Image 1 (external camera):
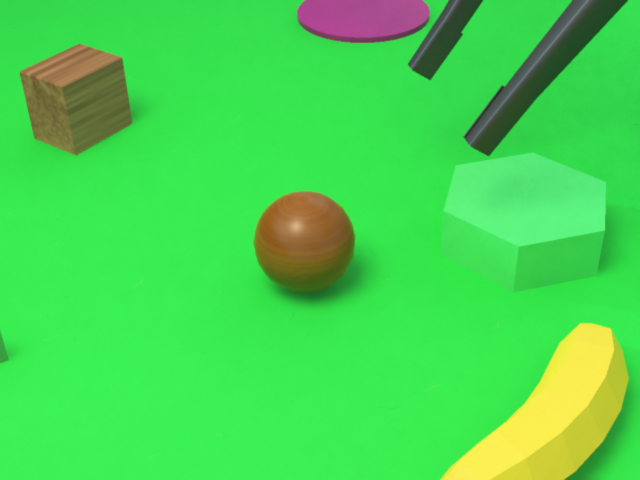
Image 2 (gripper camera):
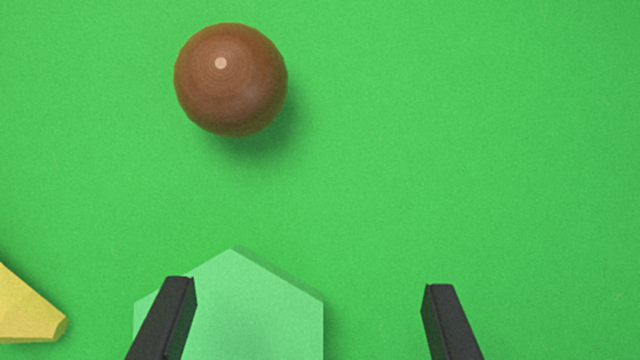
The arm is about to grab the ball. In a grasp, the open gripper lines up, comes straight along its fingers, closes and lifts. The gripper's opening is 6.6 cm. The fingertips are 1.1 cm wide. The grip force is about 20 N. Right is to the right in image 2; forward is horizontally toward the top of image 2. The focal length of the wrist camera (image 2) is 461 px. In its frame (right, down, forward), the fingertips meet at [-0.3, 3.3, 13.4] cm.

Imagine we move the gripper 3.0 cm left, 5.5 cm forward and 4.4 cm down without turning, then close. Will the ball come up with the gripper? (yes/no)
no
